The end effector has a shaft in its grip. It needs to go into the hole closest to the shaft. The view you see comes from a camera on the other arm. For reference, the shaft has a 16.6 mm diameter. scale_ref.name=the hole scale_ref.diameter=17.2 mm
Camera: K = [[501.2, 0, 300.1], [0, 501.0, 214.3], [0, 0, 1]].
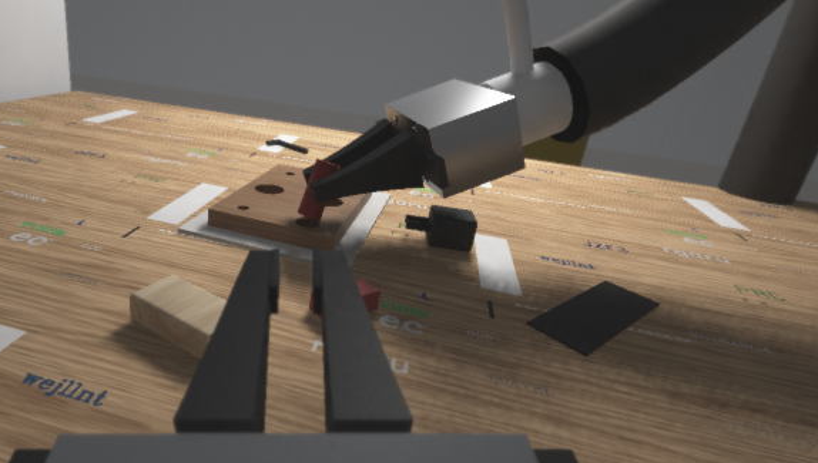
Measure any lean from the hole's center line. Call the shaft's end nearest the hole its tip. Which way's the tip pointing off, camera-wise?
Toward the camera.
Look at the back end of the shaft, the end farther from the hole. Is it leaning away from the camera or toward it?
Away
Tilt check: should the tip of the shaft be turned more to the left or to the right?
right
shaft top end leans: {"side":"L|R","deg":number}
{"side":"R","deg":14}
